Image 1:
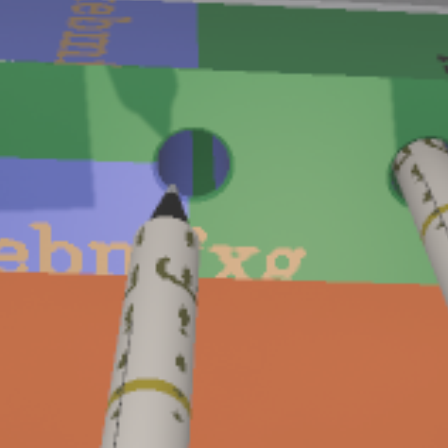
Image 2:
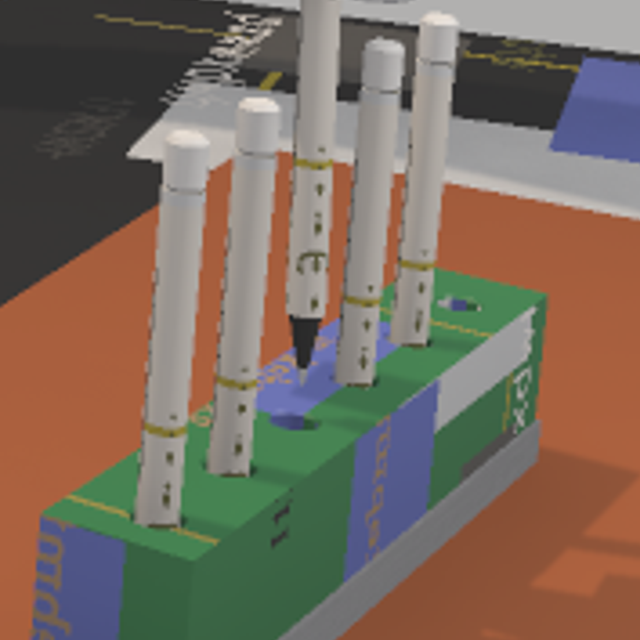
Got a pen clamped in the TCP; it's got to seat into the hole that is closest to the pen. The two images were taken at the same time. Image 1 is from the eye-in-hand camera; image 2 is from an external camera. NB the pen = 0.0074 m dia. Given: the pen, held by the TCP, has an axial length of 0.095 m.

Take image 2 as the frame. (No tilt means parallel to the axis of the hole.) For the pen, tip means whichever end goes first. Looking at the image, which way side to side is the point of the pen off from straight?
Right
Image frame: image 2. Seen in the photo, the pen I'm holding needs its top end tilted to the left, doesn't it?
No
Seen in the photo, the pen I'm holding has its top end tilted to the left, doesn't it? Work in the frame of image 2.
Yes
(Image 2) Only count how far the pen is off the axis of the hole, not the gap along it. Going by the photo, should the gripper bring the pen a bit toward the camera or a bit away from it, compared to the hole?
A bit toward the camera, 2 mm.
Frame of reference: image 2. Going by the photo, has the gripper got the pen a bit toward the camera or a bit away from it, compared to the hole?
A bit away from the camera, 2 mm.
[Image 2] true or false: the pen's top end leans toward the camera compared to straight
false
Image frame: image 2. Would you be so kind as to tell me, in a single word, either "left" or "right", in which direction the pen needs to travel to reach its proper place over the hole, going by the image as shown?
left
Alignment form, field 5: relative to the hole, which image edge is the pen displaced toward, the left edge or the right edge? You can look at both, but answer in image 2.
Right edge
